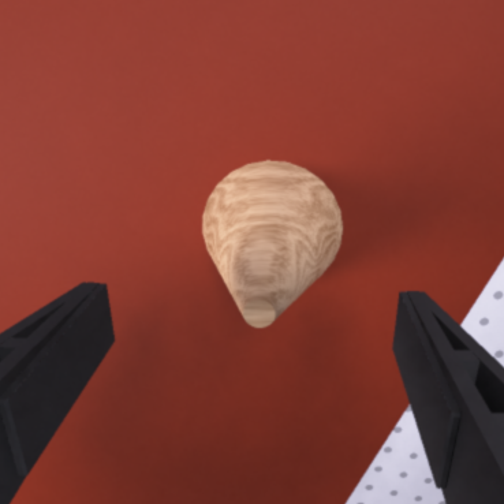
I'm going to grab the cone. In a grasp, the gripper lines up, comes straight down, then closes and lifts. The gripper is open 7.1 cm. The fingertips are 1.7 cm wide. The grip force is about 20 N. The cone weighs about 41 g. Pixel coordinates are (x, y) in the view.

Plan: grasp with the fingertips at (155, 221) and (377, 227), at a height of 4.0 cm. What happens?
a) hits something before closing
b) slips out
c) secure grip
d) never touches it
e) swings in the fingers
b
